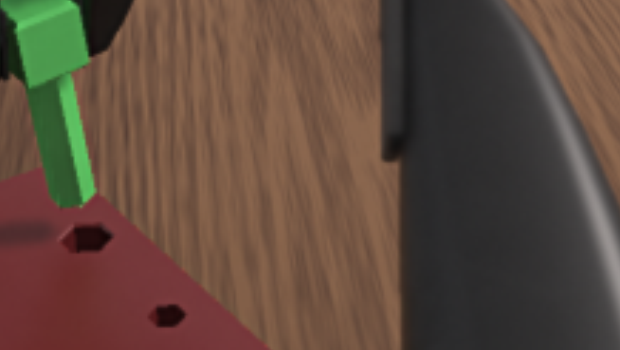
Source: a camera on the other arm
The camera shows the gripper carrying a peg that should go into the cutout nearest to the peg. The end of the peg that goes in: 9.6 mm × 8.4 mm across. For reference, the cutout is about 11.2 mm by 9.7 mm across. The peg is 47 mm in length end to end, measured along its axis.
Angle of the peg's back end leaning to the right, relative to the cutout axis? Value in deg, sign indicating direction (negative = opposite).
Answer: -6

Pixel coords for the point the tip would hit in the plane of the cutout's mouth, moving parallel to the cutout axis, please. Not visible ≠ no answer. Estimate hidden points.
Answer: (76, 229)

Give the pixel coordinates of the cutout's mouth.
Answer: (86, 237)

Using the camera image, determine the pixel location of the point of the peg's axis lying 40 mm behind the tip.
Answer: (37, 34)

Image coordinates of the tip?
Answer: (73, 196)

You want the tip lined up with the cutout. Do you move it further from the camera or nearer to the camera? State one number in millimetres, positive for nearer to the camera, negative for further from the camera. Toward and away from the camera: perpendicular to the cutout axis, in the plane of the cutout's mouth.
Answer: 3

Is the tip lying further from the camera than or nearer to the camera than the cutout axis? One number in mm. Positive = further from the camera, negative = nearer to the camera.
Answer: 3

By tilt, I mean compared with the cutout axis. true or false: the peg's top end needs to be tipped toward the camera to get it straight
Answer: false

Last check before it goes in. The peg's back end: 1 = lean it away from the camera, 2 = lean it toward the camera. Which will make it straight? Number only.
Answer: 1
